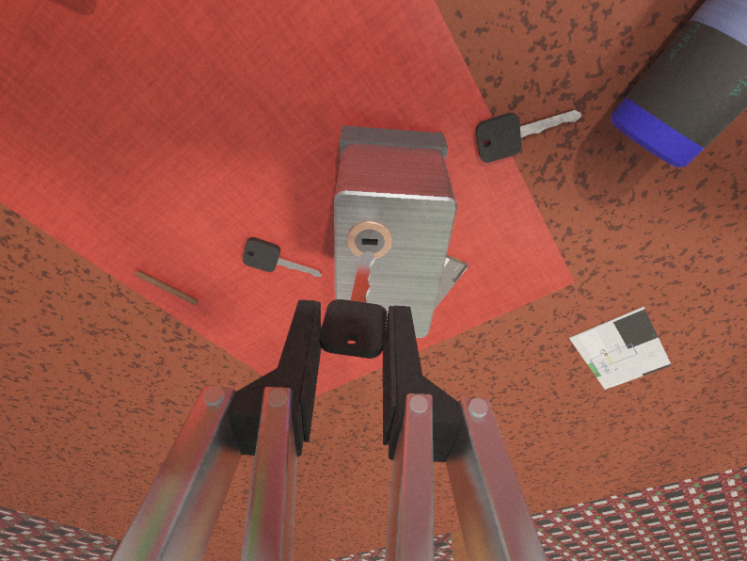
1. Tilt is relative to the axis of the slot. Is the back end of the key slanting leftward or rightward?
It slants leftward.

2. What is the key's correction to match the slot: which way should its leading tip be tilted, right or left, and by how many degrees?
Left, 6 degrees

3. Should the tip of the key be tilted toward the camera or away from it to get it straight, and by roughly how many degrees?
Away from the camera, 3°

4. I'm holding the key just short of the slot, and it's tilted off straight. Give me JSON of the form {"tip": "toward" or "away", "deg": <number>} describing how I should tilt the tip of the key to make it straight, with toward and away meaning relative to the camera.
{"tip": "away", "deg": 3}
